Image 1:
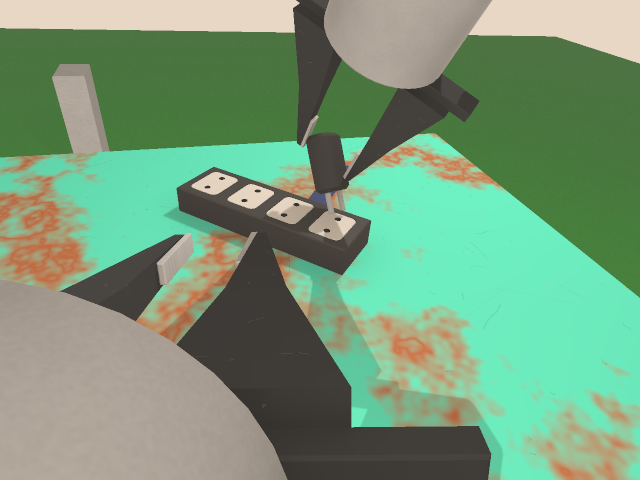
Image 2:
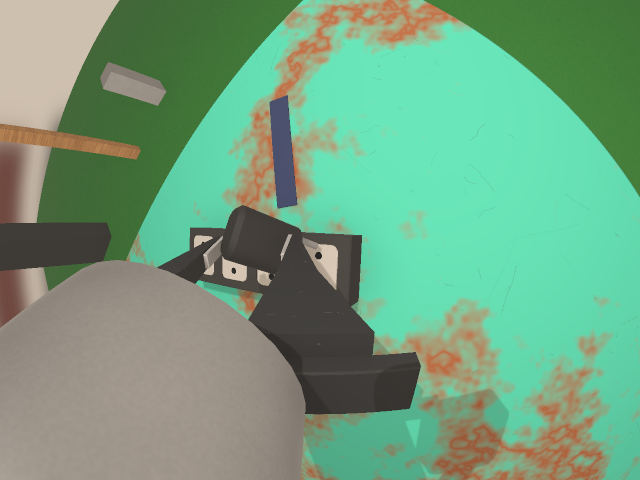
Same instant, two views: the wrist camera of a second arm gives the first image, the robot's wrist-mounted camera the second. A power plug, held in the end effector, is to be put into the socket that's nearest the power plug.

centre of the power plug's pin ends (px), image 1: x=337, y=212
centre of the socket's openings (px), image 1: x=332, y=224
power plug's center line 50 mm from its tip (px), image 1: x=324, y=147
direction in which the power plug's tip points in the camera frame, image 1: [0.20, 0.98, 0.11]
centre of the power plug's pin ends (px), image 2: x=313, y=260
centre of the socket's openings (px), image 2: x=318, y=269
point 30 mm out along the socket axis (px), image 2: x=295, y=275
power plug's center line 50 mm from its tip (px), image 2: x=244, y=236
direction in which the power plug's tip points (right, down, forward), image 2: [0.76, 0.31, 0.57]
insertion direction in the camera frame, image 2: [0.43, -0.03, 0.90]
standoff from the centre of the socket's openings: 7.8 mm
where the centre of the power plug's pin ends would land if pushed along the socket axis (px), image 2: x=318, y=259
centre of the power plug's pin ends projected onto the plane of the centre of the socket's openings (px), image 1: x=336, y=220

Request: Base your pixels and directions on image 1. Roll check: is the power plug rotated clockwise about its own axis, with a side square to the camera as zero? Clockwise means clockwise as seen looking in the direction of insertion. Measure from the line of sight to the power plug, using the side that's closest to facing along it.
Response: yes

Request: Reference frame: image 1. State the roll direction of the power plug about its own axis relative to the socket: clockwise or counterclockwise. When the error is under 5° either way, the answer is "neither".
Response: neither

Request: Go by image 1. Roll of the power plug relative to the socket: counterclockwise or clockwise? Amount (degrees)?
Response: 0°

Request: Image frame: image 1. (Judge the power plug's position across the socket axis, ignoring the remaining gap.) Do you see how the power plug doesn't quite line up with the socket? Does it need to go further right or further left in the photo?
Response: It needs to go further left.

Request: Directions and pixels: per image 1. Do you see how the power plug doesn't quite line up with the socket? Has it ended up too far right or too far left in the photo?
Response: It's ended up too far right.

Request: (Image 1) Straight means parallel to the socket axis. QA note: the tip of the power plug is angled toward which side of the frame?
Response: Right

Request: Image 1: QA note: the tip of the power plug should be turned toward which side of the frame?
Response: Left

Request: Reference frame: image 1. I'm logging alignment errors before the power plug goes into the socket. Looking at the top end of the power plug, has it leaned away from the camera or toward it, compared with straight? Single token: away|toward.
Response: away

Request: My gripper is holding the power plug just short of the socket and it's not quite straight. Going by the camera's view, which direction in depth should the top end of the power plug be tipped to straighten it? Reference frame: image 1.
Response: Toward the camera

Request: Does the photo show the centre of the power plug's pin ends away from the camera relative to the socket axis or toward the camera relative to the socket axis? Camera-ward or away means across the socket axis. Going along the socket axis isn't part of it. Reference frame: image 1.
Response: away

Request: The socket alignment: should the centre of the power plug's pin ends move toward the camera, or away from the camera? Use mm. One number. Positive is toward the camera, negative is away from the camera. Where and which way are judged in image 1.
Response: 6.6
